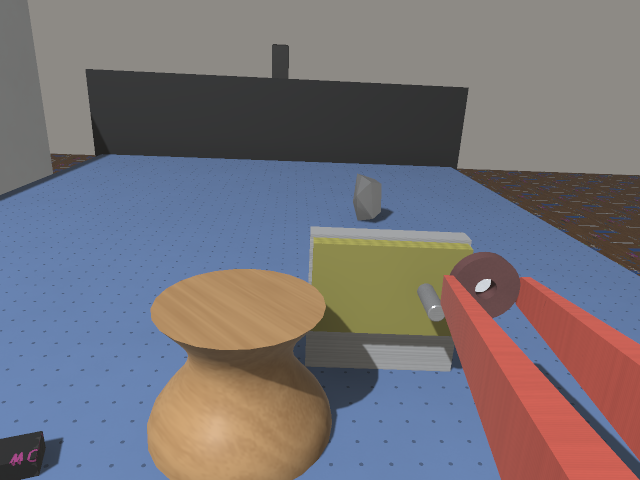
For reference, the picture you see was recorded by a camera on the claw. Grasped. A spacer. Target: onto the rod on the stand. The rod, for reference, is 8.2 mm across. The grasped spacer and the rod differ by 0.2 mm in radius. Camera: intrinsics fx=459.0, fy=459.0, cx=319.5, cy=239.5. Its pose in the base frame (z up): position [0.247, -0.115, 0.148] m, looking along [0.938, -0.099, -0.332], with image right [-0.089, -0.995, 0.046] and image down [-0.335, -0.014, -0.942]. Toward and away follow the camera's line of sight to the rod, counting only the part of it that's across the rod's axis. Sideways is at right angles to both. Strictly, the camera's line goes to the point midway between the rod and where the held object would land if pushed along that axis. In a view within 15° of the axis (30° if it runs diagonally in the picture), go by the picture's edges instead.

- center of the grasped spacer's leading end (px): (480, 282)
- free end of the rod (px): (437, 314)
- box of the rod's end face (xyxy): [429, 306, 445, 321]
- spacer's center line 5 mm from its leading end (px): (484, 287)
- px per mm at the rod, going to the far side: 2.0
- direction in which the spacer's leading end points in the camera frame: [-0.01, -0.31, 0.95]
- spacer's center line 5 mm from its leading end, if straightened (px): (484, 287)
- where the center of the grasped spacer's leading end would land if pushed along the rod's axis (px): (474, 274)

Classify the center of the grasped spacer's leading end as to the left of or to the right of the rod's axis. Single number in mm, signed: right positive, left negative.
22.3

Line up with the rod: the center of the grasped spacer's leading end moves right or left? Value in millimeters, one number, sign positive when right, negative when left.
-22.3

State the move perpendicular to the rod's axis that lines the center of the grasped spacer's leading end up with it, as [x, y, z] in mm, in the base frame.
[1.1, 13.3, -19.4]

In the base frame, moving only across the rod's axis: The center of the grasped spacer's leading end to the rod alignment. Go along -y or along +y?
+y

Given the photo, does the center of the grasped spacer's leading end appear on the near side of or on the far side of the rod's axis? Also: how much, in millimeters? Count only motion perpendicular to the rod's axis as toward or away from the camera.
near side, 7.6 mm

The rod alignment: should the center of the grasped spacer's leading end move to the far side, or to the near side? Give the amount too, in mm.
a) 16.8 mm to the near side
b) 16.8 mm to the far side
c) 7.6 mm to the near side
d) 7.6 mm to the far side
d

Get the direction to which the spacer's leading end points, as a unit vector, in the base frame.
[1.00, -0.08, -0.02]
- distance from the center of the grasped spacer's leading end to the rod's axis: 23.6 mm
